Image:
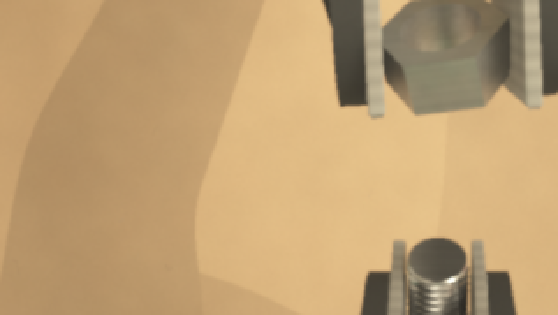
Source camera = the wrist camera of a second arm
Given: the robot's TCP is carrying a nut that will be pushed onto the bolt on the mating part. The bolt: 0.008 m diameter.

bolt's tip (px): (437, 258)
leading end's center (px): (451, 76)
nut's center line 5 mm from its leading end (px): (443, 40)
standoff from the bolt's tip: 25.4 mm
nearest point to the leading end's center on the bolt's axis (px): (436, 91)
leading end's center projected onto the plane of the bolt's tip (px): (450, 241)
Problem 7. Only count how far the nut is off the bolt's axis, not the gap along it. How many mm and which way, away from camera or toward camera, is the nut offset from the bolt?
2.9 mm away from the camera.
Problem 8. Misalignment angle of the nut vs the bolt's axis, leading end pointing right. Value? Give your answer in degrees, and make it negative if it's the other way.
10.4
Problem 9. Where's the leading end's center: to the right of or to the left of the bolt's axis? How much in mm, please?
right, 1.6 mm
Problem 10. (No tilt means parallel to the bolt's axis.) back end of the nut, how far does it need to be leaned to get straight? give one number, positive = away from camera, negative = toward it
+3.2°
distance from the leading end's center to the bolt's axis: 3.3 mm
